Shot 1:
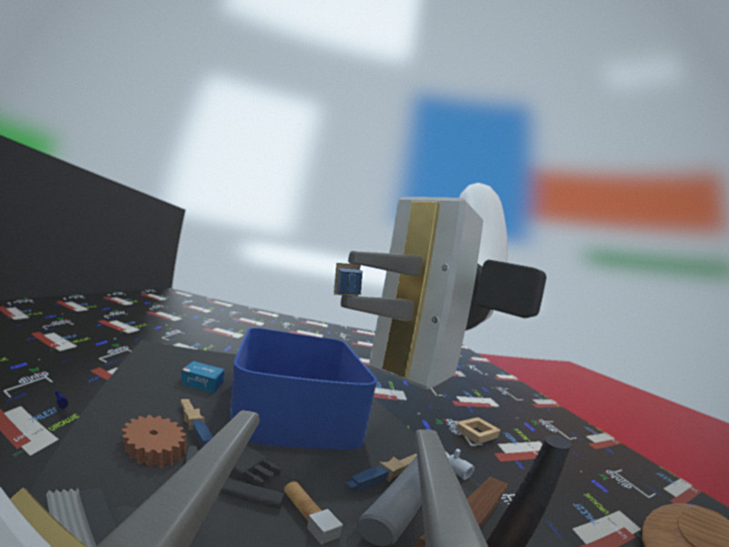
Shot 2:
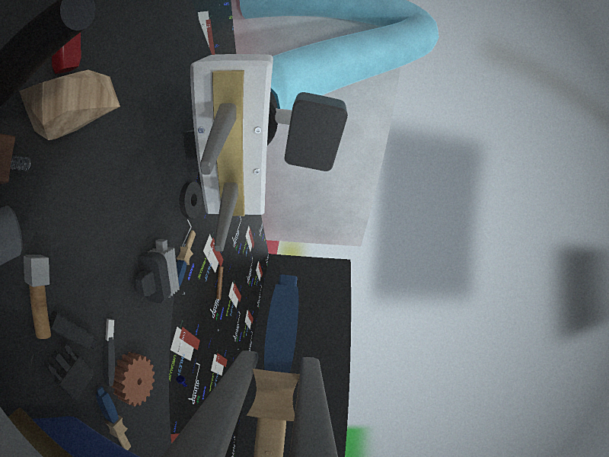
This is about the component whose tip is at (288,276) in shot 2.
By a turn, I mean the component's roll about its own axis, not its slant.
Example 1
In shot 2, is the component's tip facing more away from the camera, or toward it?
Away
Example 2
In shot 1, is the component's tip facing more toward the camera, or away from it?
Toward
